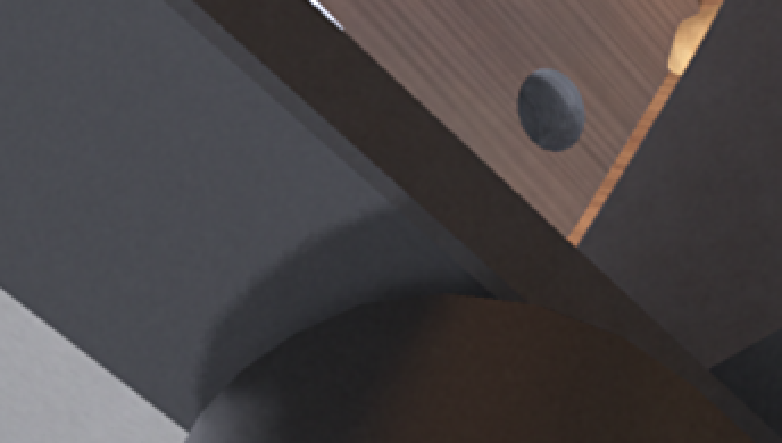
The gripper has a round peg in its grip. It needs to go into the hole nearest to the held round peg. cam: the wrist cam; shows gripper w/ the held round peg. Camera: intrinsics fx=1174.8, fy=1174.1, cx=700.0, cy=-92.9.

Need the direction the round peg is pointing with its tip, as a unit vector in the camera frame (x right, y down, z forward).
[-0.67, 0.38, 0.63]
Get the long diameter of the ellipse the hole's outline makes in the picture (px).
84
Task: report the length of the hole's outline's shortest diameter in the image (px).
66
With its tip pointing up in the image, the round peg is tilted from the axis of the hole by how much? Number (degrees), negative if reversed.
-2.8
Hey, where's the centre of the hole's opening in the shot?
[551, 110]
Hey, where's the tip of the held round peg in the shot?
[673, 65]
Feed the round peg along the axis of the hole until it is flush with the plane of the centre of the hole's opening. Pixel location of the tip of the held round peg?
[557, 108]
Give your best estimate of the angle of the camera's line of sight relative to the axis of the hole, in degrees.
39.4
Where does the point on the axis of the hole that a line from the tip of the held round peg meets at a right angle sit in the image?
[667, 66]
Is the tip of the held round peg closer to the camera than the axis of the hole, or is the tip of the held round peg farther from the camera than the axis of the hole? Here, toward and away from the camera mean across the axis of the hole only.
Farther
